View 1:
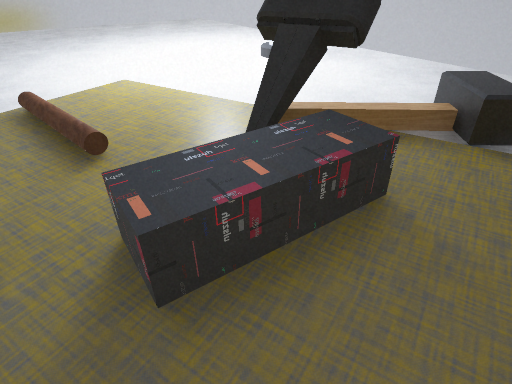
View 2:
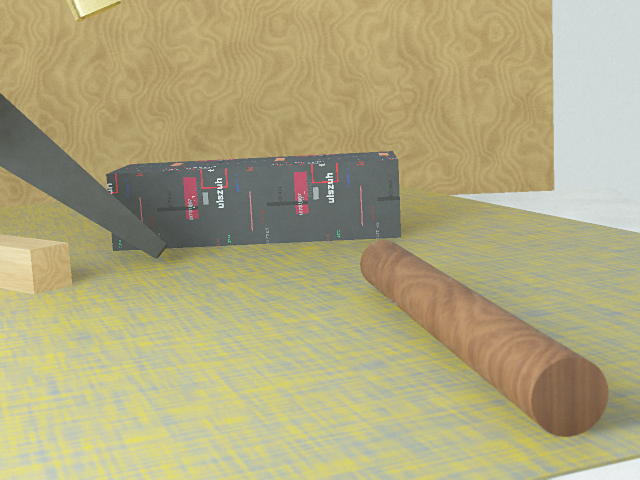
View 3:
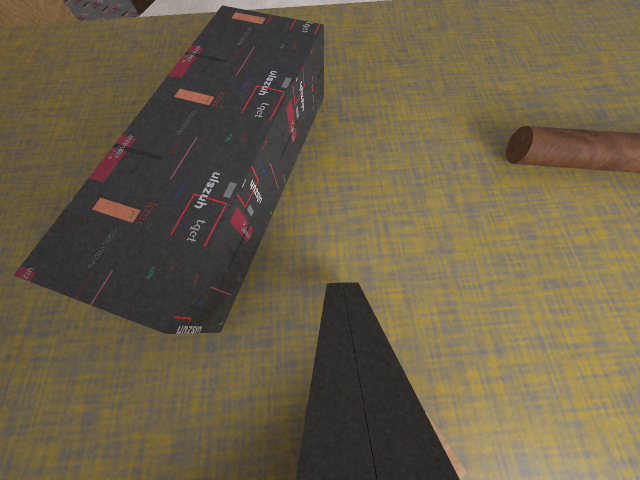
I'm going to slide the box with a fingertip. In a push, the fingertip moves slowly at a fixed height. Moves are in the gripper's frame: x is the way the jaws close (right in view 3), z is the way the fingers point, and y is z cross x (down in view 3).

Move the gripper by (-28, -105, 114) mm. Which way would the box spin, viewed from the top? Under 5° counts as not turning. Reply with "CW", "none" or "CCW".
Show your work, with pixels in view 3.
The push goes from (342, 288) to (291, 78).
In view 3, it goes mostly up.
The center of mass is at (221, 156). Projected to the push's height, it's at (231, 172).
The push's line passes right of the center of mass.
Pushing up, right of the center of mass, turns it counterclockwise.
Answer: CCW
